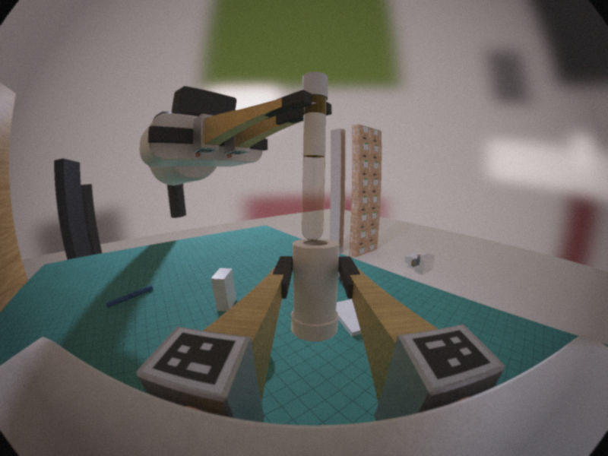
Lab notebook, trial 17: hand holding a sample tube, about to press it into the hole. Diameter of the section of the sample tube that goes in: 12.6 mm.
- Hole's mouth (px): (315, 242)
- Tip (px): (312, 240)
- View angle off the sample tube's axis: 75°
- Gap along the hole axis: 0.2 mm
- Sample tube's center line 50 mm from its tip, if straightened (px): (312, 155)
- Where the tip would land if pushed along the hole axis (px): (312, 240)
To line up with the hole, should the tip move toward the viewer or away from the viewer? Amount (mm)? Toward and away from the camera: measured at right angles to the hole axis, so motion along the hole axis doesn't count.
Hard to tell from this view: somewhere between 9.0 mm toward and 3.0 mm away. A closer look or another angle would help.
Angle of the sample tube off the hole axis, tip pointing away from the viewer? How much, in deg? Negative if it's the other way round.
4
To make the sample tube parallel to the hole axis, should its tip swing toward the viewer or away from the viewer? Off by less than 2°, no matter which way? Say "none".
Toward
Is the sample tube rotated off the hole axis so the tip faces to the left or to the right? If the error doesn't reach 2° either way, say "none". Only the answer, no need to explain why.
none
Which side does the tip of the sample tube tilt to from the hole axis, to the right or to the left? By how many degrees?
Left, 1°
